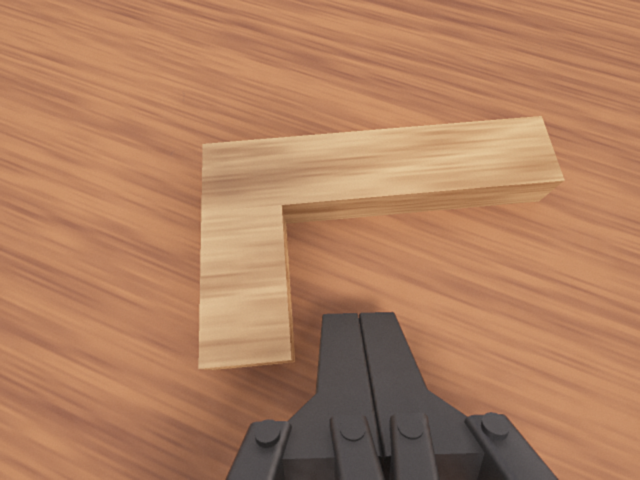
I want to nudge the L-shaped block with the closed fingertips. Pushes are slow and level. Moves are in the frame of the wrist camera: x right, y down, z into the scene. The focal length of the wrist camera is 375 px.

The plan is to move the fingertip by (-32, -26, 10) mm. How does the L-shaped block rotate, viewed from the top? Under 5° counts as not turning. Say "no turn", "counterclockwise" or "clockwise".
clockwise
